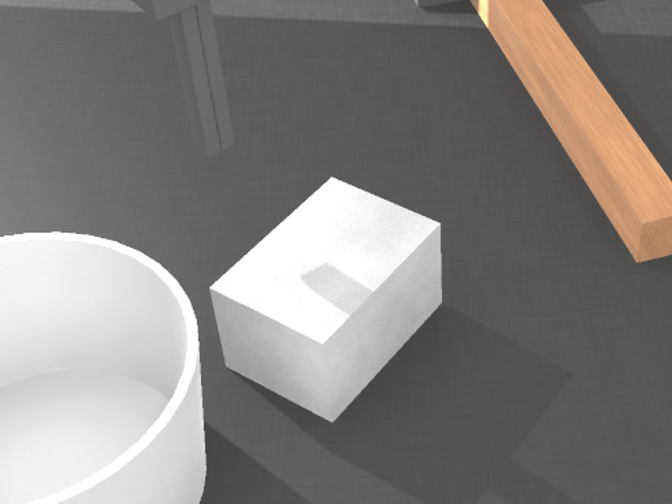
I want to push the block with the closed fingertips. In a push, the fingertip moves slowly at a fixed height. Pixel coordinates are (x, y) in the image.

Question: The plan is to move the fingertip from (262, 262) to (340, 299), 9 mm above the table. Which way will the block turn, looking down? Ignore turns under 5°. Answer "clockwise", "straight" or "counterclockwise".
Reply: clockwise
